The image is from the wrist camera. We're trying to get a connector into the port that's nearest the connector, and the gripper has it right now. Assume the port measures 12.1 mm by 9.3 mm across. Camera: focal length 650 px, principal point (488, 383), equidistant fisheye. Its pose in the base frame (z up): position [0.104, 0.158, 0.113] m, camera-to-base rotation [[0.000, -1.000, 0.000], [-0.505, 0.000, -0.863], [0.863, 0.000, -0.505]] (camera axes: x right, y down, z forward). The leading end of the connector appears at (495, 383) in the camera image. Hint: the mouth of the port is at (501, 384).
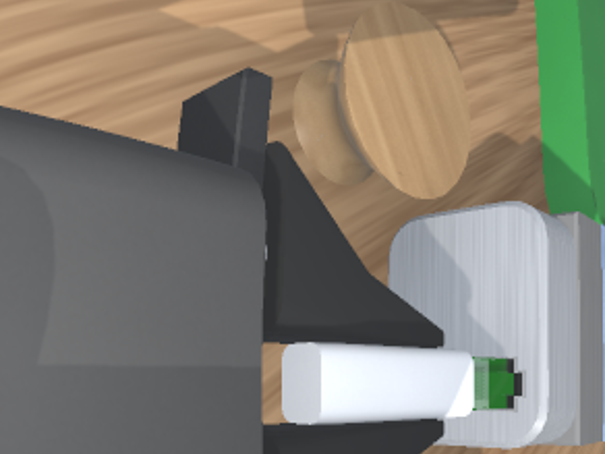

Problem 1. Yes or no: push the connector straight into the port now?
No. Swing the connector's back end 8 deg towards the camera, pivoting on its leading end. Then slide it straight in.
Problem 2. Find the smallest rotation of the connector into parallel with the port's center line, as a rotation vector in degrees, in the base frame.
[8, 0, 0]
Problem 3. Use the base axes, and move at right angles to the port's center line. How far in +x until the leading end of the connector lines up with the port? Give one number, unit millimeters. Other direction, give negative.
-0.1
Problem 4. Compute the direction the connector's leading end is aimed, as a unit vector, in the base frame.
[0.00, -0.99, 0.14]
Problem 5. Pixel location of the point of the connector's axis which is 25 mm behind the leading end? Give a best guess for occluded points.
(421, 383)
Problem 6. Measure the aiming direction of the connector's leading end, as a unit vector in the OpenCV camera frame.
[0.62, 0.00, 0.78]
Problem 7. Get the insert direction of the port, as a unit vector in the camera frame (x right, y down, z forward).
[0.51, 0.00, 0.86]
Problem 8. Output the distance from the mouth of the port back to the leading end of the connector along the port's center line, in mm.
2.5
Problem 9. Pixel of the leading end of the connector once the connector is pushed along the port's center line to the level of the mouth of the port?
(501, 383)
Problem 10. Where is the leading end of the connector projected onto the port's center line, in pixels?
(496, 384)
